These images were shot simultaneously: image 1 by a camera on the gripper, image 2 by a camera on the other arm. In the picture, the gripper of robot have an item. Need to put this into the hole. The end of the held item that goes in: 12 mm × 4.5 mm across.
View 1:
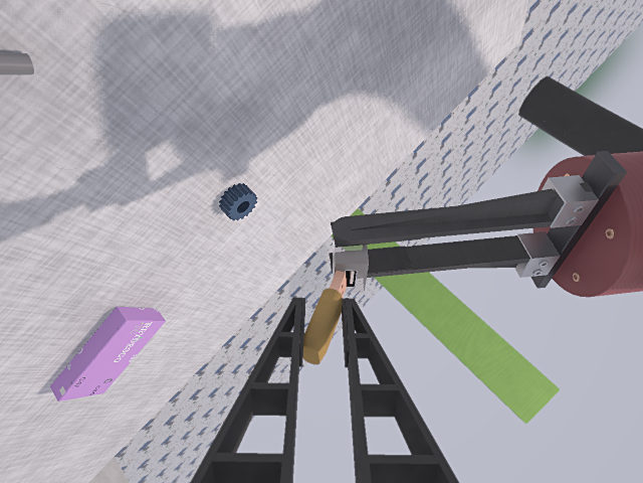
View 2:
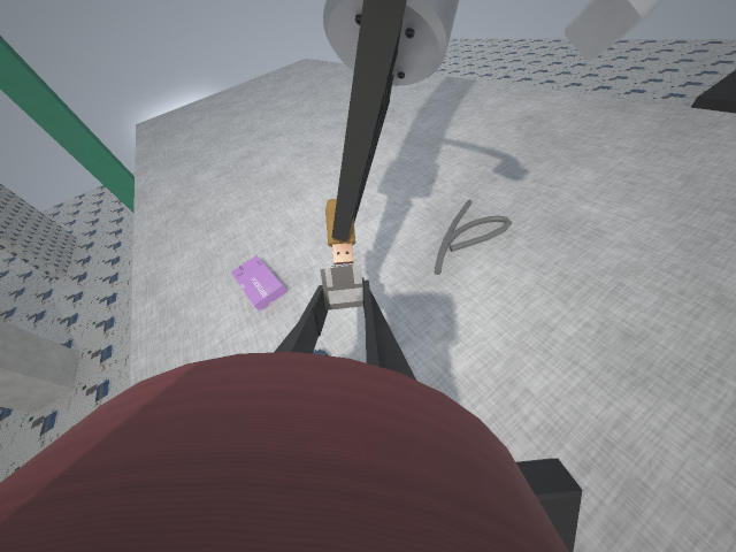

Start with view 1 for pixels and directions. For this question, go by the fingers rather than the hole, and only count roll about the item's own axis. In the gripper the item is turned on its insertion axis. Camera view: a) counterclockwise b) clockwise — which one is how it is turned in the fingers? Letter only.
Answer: a
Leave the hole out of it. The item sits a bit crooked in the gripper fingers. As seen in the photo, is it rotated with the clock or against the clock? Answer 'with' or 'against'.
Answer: against
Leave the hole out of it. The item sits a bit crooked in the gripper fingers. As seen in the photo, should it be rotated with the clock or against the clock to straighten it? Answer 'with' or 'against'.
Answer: with
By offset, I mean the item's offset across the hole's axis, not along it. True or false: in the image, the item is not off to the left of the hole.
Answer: False
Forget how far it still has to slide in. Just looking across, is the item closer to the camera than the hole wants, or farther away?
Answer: closer
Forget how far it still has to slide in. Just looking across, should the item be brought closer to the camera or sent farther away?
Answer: farther away
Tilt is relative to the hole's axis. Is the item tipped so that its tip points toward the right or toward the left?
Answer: Its tip points toward the right.
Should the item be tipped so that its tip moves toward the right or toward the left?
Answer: Its tip should move toward the left.
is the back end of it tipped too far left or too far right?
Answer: left
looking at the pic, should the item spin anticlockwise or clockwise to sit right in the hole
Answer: clockwise
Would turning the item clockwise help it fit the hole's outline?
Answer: Yes.
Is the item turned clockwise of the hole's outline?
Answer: No.
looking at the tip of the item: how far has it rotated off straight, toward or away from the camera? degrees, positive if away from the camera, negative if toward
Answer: +2°
